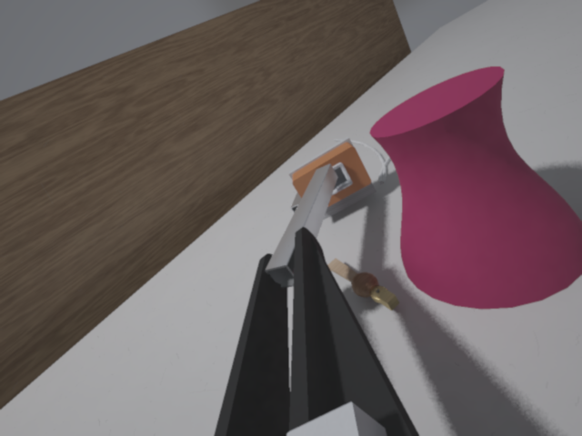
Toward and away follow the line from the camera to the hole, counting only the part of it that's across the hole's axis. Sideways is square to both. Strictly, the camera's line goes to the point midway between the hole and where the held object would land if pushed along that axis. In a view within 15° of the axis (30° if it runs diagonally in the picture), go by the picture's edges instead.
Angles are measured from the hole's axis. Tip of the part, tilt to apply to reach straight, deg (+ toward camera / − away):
-2°

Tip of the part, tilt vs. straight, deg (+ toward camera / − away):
2°

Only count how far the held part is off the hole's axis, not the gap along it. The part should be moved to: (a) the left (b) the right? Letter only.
b

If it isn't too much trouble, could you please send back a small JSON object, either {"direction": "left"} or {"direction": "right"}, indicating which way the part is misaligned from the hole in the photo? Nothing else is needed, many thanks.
{"direction": "left"}

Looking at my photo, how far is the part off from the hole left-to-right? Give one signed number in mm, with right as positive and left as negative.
-5.3 mm

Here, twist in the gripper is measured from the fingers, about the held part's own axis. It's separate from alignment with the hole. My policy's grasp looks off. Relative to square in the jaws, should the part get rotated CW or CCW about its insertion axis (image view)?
CCW

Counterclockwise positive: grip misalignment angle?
-11°

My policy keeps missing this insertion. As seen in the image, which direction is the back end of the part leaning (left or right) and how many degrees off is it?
Left, 20 degrees

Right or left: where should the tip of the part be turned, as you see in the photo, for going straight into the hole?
left

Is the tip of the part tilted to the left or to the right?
The tip is tilted to the right.

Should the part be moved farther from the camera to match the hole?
Yes

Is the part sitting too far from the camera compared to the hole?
No

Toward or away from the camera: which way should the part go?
Away from the camera
